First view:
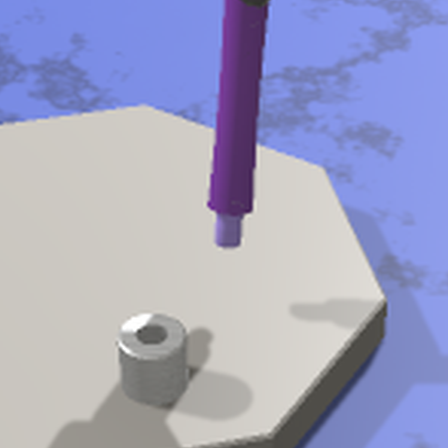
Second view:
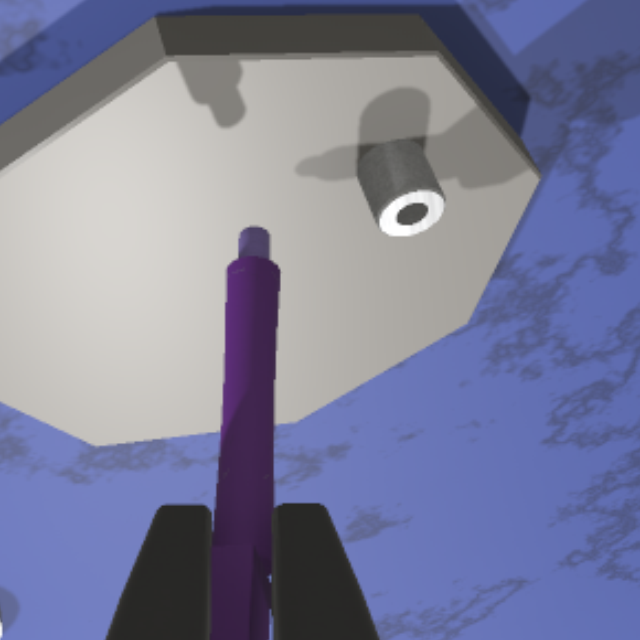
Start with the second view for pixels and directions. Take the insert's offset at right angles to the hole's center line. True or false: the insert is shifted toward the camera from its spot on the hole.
True
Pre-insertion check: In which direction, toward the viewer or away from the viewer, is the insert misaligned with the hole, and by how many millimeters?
Toward the viewer, 10 mm
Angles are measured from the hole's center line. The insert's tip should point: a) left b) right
a
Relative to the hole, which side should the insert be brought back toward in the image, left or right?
Right
